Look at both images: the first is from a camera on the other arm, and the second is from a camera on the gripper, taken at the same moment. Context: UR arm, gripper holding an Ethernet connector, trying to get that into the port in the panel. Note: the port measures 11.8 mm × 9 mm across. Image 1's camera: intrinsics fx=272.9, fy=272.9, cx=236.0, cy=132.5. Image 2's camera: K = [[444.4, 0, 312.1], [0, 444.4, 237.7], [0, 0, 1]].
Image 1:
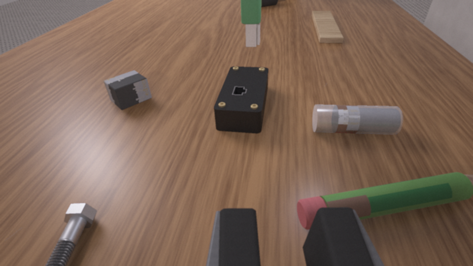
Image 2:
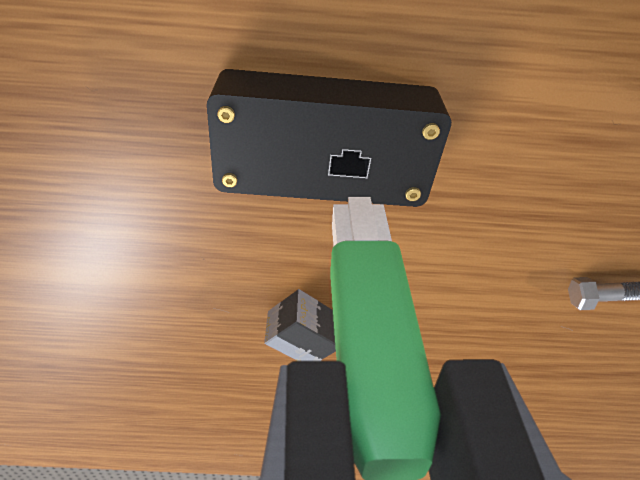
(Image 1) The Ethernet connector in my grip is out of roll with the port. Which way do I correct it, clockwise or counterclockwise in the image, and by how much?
Clockwise, by 3°.
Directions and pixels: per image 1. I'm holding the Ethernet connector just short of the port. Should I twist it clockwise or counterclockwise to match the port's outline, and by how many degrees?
Clockwise, 3 degrees.
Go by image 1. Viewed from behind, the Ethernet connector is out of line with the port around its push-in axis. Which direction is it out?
Counterclockwise
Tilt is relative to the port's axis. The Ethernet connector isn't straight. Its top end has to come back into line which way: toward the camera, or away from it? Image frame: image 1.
away
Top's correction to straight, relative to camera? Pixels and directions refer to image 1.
2° away from the camera.
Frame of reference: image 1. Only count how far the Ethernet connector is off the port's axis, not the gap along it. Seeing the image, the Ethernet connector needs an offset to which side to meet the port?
The left
